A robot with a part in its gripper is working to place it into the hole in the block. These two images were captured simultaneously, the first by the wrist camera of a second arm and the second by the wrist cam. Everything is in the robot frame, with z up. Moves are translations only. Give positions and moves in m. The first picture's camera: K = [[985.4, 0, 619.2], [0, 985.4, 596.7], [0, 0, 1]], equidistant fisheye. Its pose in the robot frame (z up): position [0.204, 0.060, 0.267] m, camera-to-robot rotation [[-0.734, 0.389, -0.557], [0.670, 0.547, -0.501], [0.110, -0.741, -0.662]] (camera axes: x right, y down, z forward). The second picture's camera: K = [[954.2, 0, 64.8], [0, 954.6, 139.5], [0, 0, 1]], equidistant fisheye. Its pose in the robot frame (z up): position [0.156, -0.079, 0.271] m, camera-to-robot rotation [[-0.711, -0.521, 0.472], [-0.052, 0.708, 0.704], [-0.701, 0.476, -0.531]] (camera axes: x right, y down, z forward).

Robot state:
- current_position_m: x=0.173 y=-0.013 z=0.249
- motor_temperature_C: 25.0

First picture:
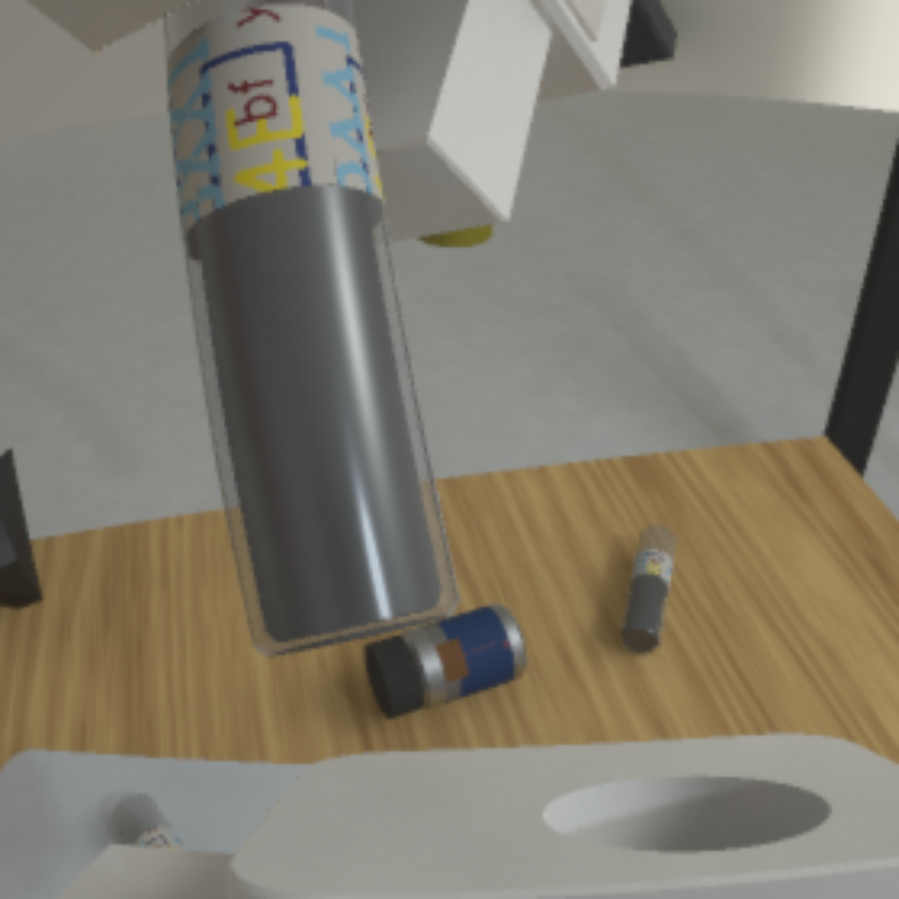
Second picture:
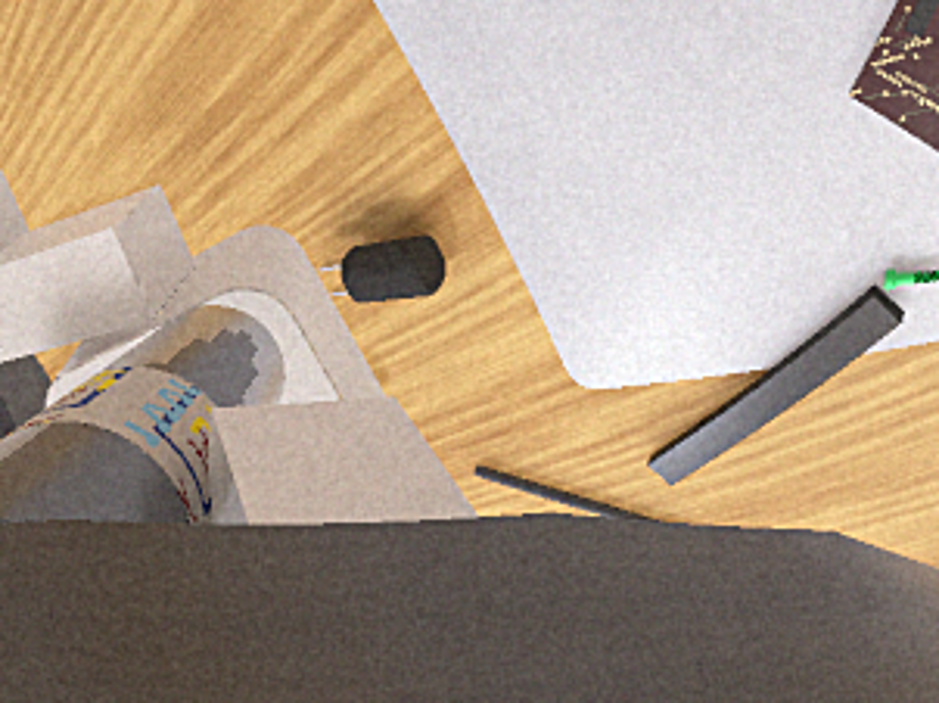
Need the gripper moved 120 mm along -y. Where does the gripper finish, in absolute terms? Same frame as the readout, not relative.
x=0.173 y=-0.133 z=0.249
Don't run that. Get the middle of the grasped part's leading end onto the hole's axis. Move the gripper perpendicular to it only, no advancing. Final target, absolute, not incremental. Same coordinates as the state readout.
x=0.162 y=0.008 z=0.259
